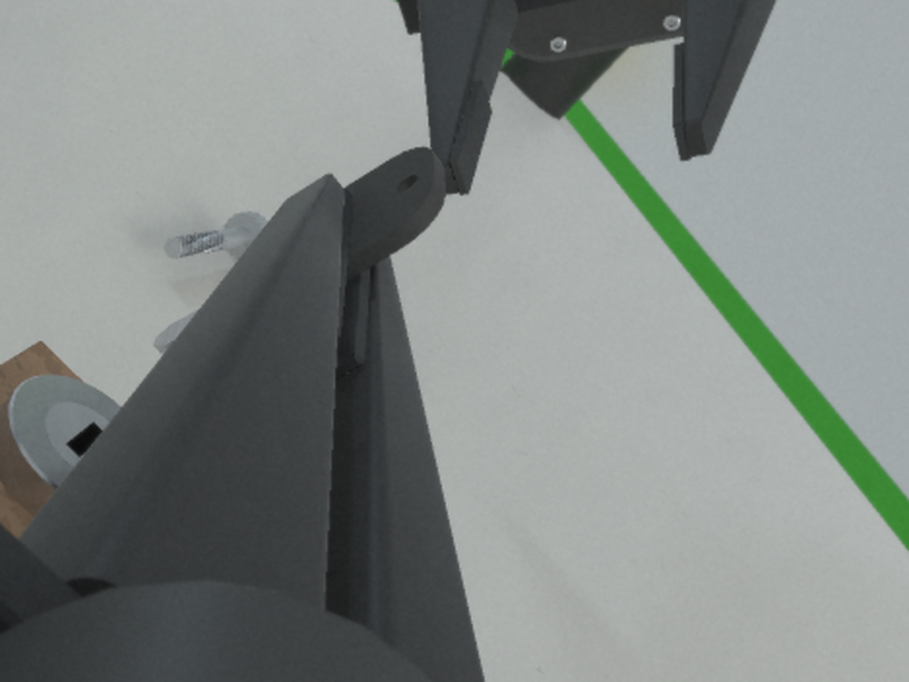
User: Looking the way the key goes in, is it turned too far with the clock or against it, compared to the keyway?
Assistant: Against it
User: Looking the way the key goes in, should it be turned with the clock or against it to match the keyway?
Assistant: With it
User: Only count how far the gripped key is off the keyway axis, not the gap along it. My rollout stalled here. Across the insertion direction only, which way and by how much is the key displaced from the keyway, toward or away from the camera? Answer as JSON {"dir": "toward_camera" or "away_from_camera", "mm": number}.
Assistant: {"dir": "away_from_camera", "mm": 26.8}
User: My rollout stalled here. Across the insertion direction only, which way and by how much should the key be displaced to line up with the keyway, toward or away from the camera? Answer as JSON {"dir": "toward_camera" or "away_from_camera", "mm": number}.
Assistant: {"dir": "toward_camera", "mm": 26.8}
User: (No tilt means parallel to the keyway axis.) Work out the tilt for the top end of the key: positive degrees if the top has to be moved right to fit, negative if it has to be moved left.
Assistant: -15°
